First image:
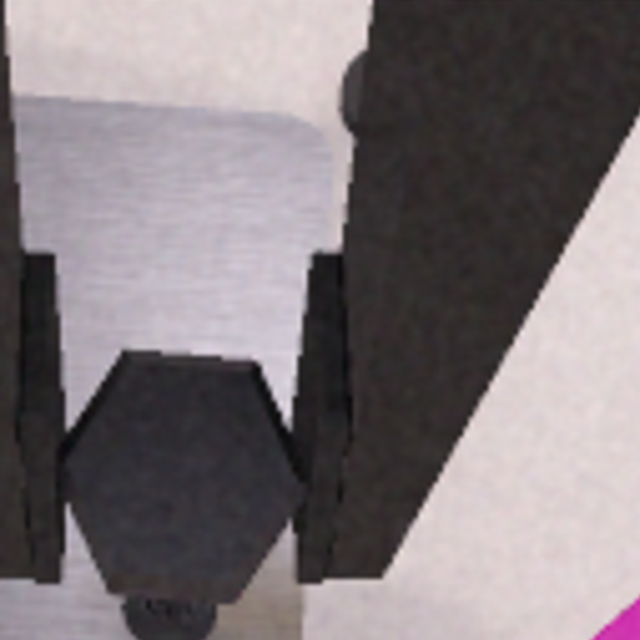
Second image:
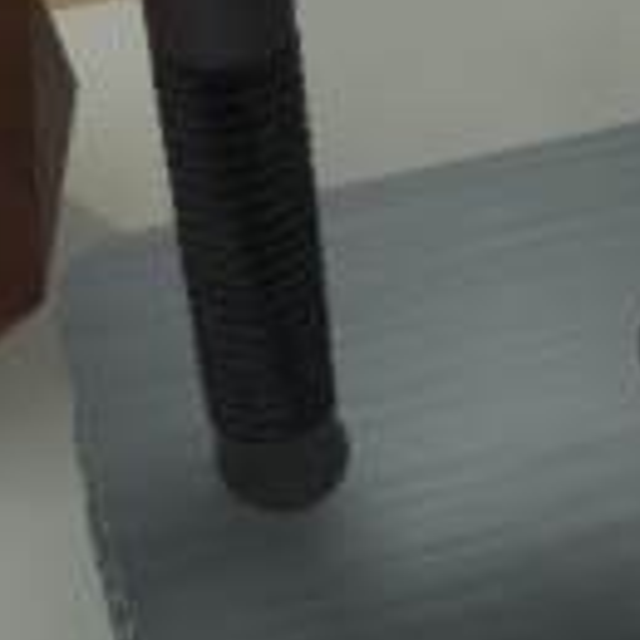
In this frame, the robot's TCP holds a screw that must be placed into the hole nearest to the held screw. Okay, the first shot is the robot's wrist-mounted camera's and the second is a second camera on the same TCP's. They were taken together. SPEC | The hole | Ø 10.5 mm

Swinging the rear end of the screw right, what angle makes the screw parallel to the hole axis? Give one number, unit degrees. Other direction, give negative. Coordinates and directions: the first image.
0
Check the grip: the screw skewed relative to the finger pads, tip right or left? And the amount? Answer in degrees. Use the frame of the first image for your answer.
right, 1 degree
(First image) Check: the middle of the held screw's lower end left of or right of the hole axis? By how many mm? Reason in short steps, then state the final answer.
Tip at (179, 574), hole at (170, 608)
Gap along the axis ≈ 7.8 mm
Pushed straight in, it lands at (178, 607)
Its miss has a component of 8.0 px right
Scale that way ≈ 9.15 px/mm
Offset = 8.0 / 9.15 = 0.9 mm
Answer: right, 0.9 mm
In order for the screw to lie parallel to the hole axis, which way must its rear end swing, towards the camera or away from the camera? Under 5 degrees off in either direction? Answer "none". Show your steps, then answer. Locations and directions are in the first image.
Tip at (179, 574)
50 mm back along its center line: (180, 501)
If it were straight, that would be at (192, 267)
The difference has a component of 210.1 px towards the camera
At about 11.91 px/mm, that's 210.1 / 11.91 = 17.6 mm
Its rear end leans asin(17.6 / 50) = 21° that way, so its tip points away from the camera
Answer: away
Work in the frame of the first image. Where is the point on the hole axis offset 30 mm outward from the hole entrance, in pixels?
(174, 462)
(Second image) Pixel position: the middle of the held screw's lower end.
(271, 407)
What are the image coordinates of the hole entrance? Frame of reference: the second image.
(281, 450)
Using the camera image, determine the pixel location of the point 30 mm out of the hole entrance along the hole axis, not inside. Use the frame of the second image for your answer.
(286, 244)
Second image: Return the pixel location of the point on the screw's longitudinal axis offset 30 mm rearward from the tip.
(227, 68)
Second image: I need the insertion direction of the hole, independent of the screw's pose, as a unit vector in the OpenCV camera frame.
[0.04, 0.49, 0.87]
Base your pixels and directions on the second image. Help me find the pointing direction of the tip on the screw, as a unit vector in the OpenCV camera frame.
[0.13, 0.75, 0.65]
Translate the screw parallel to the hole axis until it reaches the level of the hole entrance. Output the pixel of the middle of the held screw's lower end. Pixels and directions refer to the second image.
(271, 454)
